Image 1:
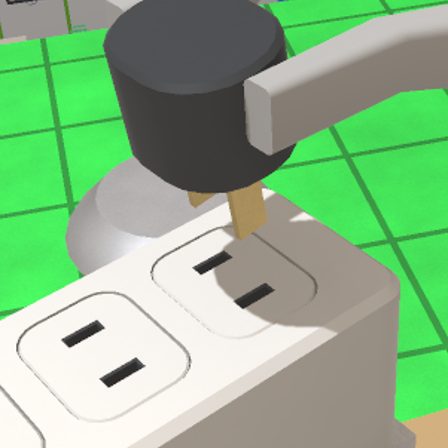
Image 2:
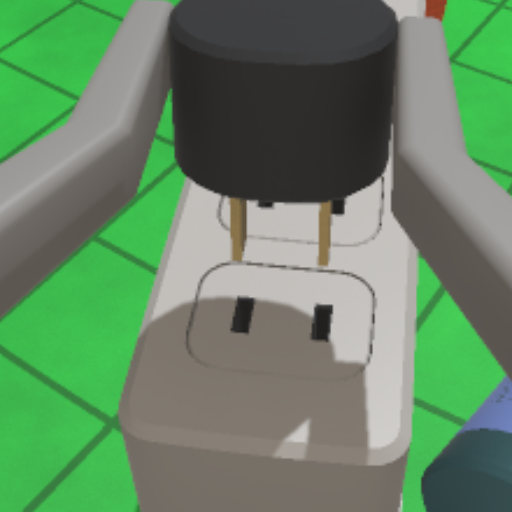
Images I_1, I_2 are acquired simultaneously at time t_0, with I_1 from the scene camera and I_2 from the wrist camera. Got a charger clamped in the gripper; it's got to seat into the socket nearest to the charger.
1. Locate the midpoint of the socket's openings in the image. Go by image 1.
(232, 278)
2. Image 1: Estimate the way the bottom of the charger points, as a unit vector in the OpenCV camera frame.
[0.14, 0.72, 0.67]
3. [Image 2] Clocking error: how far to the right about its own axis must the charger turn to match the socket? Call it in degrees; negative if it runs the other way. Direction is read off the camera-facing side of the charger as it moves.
-2
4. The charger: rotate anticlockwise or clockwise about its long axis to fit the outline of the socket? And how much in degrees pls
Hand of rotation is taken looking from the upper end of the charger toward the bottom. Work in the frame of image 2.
2° clockwise
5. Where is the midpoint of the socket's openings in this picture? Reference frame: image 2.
(282, 318)
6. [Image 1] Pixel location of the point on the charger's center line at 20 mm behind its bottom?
(210, 128)
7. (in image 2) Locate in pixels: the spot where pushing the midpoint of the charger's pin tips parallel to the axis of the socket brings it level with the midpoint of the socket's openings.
(281, 319)
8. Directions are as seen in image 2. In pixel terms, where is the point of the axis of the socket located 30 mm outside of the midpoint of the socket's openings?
(282, 179)
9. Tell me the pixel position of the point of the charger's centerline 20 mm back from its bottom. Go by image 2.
(282, 139)
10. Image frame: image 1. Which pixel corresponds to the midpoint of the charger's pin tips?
(228, 214)
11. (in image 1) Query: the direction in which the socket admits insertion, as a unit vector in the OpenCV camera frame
[0.06, 0.79, 0.61]
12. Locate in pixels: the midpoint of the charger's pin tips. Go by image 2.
(281, 252)
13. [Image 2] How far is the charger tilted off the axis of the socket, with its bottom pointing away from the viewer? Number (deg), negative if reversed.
-7
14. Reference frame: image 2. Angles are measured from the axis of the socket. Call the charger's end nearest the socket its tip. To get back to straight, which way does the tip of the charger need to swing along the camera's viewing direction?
Away from the camera
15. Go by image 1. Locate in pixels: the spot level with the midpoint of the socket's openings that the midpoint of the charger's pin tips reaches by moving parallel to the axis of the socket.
(233, 278)
